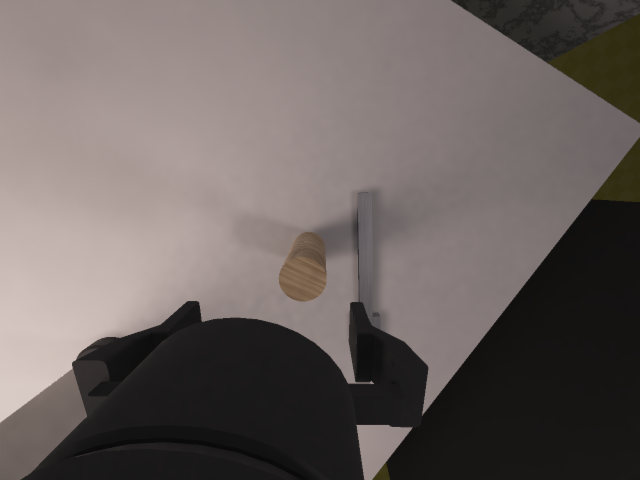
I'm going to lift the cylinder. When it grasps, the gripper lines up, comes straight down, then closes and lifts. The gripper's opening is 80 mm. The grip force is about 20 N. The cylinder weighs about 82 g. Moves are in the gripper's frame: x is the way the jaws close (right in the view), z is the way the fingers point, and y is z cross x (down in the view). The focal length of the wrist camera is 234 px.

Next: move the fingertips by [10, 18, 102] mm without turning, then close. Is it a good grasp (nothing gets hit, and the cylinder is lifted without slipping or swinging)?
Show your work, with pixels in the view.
Open fingertips: [266, 278] and [347, 278]
Their height above the table: 74 mm
Way in: clear.
The fingers overlap it by 27 mm from their tips.
Width at the pads: 41 mm
Once gripped, the pads press on it head-on.
Weight: about 82 g
Center of mass: [306, 260], 12 mm horizontally from the middle of where it's gripped
The pads can hold that.
Answer: Yes.
